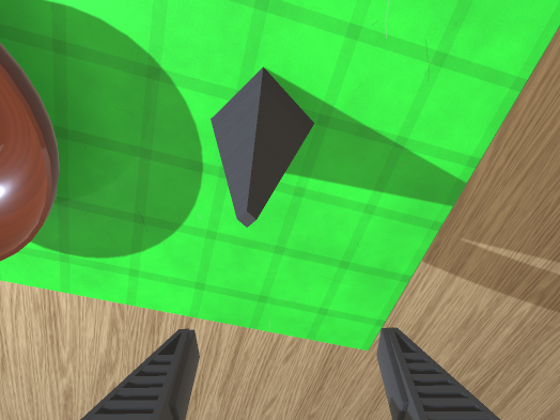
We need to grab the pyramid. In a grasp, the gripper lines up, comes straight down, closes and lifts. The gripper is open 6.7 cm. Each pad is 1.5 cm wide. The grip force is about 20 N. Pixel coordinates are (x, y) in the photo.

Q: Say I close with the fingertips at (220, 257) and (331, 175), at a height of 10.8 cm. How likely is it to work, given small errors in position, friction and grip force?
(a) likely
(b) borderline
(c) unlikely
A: b
